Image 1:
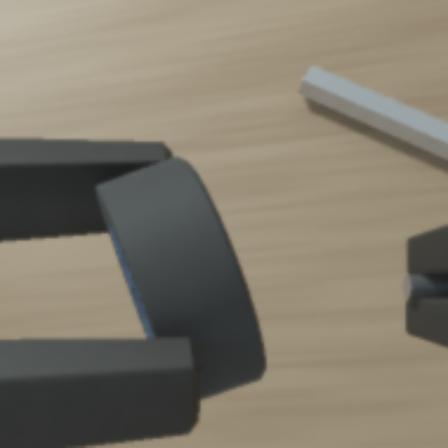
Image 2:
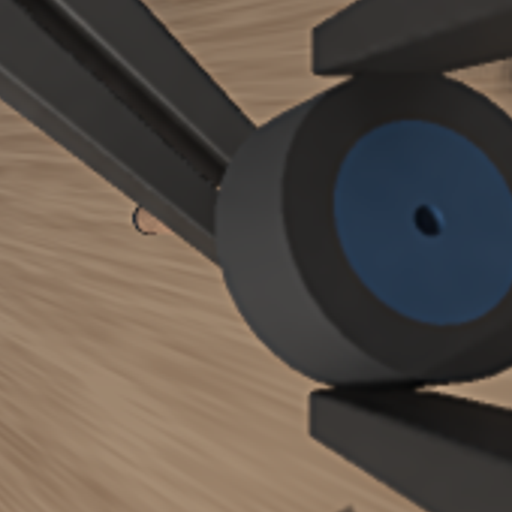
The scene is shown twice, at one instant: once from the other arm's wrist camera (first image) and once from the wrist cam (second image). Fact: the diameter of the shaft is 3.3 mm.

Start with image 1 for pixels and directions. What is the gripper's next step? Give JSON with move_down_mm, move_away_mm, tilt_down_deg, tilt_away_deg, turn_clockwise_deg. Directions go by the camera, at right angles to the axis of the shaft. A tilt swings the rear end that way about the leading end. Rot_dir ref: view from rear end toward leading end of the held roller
{"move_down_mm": 3.4, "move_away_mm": -2.9, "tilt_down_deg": -19, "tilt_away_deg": -1, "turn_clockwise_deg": 0}
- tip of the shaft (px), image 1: (406, 286)
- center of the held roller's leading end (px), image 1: (221, 266)
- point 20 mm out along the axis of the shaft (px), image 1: (265, 288)
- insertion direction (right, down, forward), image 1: [1.00, -0.01, -0.08]
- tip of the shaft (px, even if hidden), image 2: (268, 213)
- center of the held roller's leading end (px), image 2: (345, 246)
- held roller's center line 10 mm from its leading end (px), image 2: (405, 227)
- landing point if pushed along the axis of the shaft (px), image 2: (266, 244)
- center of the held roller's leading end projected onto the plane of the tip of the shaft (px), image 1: (399, 263)
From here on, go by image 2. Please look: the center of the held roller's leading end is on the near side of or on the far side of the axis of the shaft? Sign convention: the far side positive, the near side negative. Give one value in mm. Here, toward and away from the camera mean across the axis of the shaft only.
-0.3
